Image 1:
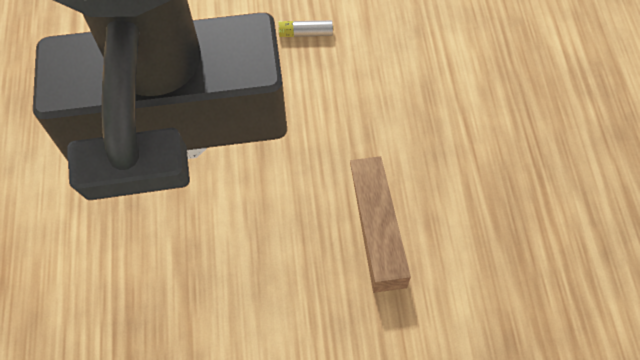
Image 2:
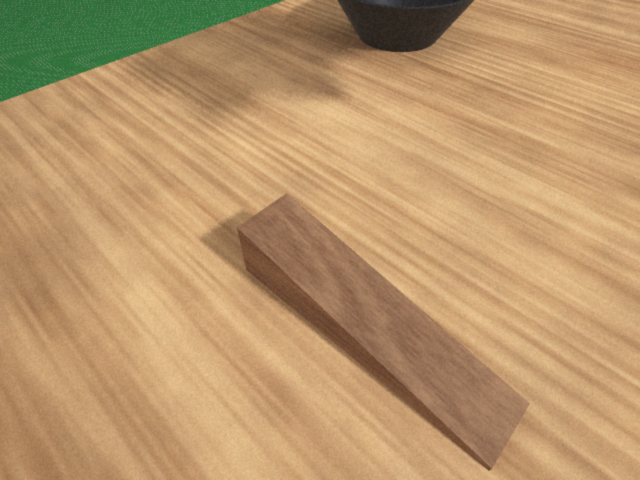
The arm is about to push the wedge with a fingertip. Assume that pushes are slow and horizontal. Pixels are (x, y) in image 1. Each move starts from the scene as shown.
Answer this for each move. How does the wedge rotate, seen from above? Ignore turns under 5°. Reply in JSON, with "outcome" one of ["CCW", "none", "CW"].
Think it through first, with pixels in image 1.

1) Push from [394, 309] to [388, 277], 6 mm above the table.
Center of mass: [381, 235]
The line of the push goes through the center of mass.
That leaves almost no lever to turn it.
Answer: {"outcome": "none"}

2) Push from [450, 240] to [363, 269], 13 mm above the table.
Center of mass: [381, 235]
Looking along the push, its line passes 22 mm left of the center of mass.
Pushing on the left turns it clockwise.
Answer: {"outcome": "CW"}

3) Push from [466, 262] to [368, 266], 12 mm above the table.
Center of mass: [381, 235]
Looking along the push, its line passes 26 mm left of the center of mass.
Pushing on the left turns it clockwise.
Answer: {"outcome": "CW"}

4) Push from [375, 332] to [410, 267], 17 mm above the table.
Center of mass: [381, 235]
Looking along the push, its line passes 32 mm right of the center of mass.
Pushing on the right turns it counterclockwise.
Answer: {"outcome": "CCW"}

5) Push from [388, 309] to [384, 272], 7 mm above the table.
Center of mass: [381, 235]
The line of the push goes through the center of mass.
That leaves almost no lever to turn it.
Answer: {"outcome": "none"}

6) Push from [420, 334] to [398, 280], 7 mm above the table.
Center of mass: [381, 235]
The line of the push goes through the center of mass.
That leaves almost no lever to turn it.
Answer: {"outcome": "none"}
